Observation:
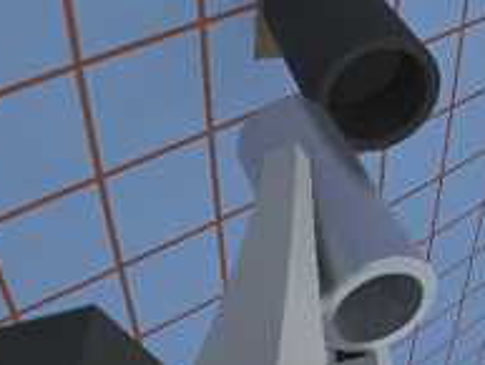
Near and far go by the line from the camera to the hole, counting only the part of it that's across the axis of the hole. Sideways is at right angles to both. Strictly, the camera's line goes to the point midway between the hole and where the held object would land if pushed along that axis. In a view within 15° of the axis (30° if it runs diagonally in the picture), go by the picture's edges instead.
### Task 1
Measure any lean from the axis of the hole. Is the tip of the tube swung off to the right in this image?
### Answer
No.
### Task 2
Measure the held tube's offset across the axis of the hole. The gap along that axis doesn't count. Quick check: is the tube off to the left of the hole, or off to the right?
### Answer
It's off to the left.
